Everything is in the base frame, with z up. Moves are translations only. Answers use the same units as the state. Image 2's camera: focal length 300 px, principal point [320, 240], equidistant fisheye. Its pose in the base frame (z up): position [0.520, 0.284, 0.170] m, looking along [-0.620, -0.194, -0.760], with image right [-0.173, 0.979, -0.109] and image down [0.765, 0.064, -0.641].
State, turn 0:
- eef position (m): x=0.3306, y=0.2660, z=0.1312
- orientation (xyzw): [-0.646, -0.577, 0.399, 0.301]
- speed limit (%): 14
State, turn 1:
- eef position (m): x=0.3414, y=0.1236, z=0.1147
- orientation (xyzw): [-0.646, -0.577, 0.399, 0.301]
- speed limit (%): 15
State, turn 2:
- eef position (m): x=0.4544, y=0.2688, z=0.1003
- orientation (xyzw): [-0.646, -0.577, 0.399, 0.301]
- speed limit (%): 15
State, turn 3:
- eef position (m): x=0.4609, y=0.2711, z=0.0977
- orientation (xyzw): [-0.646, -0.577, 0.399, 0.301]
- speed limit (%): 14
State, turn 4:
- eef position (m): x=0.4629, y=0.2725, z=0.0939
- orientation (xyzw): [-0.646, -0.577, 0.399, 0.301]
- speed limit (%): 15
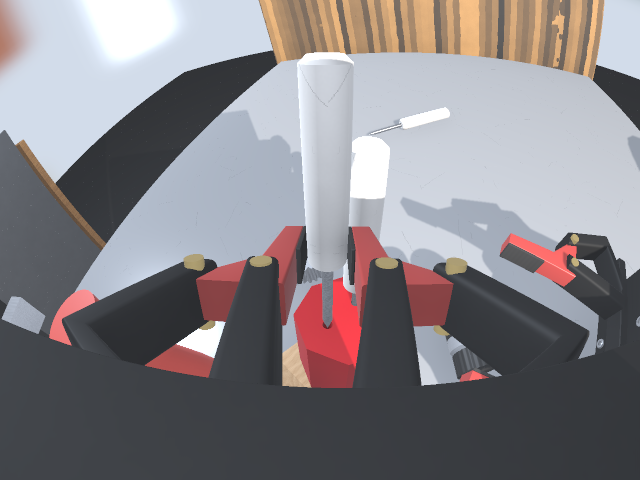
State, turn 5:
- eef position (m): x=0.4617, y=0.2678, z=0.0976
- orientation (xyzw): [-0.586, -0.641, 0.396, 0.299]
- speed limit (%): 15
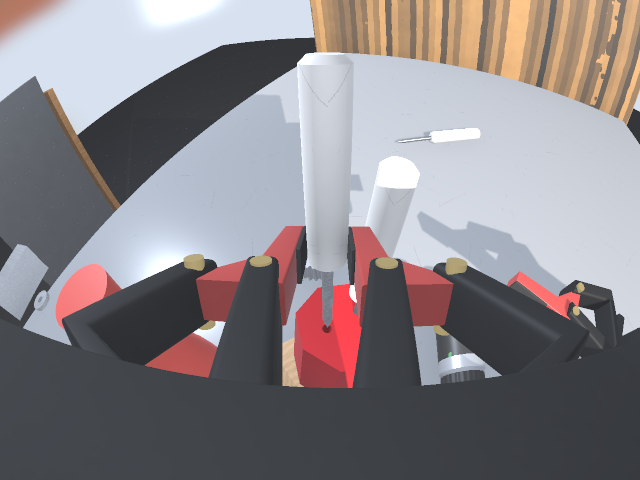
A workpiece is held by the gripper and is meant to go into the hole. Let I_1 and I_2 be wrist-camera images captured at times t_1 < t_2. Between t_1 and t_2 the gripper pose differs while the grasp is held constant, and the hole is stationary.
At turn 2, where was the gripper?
x=0.4544, y=0.2688, z=0.1003
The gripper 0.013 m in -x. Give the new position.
x=0.4487, y=0.2678, z=0.0976
